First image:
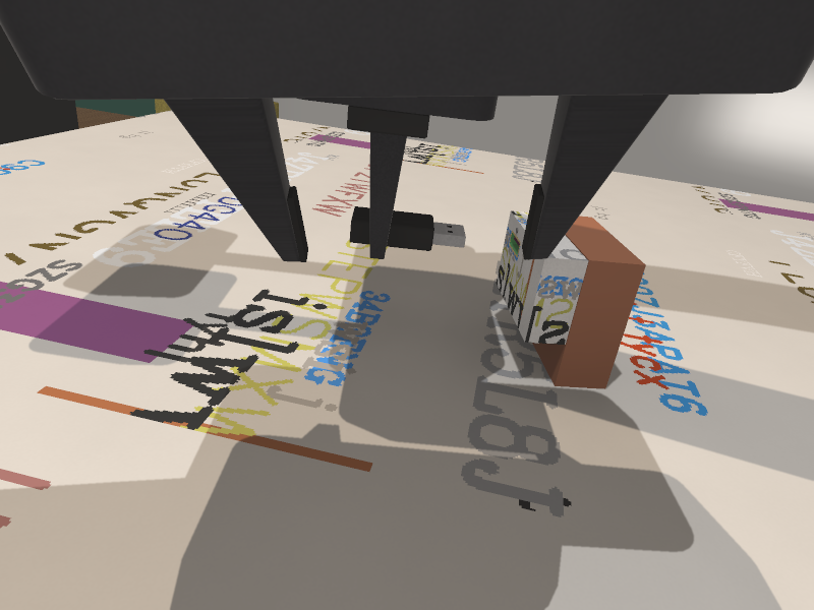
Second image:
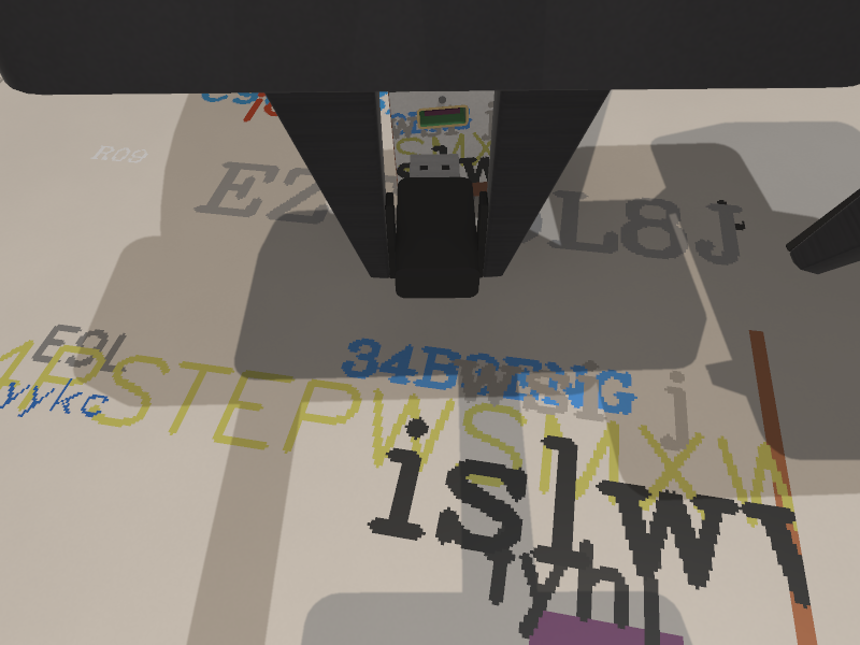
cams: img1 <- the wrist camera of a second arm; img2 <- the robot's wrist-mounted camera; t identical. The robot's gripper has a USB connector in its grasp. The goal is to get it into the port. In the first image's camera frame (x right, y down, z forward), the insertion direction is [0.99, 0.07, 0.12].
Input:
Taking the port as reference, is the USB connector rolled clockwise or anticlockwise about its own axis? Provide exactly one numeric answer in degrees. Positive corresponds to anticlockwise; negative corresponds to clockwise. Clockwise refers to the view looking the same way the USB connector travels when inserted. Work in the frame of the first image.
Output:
-2.2

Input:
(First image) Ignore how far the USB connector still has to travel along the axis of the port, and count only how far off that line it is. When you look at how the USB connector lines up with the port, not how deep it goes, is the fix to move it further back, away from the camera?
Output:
No

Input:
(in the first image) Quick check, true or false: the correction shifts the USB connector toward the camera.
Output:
True

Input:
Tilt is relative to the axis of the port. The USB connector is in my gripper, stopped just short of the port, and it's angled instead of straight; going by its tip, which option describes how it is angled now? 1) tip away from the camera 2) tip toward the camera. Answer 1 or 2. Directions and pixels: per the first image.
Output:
2

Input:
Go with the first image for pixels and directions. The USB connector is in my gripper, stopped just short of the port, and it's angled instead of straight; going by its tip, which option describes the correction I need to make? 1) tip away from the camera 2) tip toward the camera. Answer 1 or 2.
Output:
1

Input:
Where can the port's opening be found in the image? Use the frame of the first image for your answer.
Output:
(514, 243)

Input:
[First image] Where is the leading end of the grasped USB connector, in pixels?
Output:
(463, 236)

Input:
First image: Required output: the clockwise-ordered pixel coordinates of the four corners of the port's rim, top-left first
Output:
(512, 231), (520, 243), (517, 256), (509, 243)

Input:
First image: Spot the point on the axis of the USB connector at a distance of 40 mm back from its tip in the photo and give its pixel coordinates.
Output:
(357, 224)

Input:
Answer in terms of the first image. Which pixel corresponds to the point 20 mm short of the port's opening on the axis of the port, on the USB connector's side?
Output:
(462, 239)

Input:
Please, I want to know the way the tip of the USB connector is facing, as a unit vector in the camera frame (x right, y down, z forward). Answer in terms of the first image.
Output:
[0.99, 0.10, 0.05]

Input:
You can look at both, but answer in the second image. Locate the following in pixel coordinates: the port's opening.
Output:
(442, 117)

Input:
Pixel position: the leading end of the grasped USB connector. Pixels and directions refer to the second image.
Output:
(434, 161)

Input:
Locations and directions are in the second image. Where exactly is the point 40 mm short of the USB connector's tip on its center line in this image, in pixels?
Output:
(437, 276)

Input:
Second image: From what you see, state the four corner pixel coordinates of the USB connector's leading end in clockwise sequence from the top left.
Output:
(409, 153), (458, 153), (458, 168), (410, 168)

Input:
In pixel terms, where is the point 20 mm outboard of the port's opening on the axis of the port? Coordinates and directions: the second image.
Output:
(450, 162)

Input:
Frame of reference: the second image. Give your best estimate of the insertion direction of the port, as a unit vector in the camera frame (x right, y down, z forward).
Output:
[-0.08, -0.76, 0.64]

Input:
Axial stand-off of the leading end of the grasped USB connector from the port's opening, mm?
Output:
19 mm

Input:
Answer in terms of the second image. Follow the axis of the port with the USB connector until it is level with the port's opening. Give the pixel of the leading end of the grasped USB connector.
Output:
(428, 119)

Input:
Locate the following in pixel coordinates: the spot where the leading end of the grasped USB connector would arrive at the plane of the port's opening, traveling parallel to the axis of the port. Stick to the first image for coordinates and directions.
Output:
(512, 240)

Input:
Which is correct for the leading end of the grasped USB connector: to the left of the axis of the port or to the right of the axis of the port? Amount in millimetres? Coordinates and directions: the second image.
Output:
Left, 4 mm

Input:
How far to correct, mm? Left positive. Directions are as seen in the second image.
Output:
-4 mm
